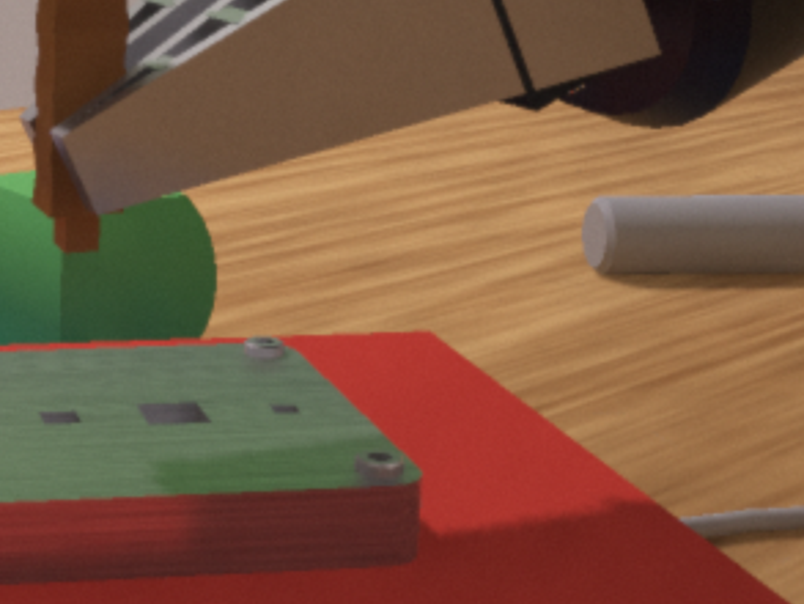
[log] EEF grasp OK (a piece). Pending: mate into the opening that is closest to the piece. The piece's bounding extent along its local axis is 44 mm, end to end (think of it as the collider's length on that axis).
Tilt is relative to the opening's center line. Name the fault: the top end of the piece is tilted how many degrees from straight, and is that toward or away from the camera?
4 degrees toward the camera
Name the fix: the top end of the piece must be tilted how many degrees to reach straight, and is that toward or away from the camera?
4 degrees away from the camera
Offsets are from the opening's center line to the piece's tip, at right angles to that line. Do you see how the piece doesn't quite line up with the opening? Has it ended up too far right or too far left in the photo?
It's ended up too far right.
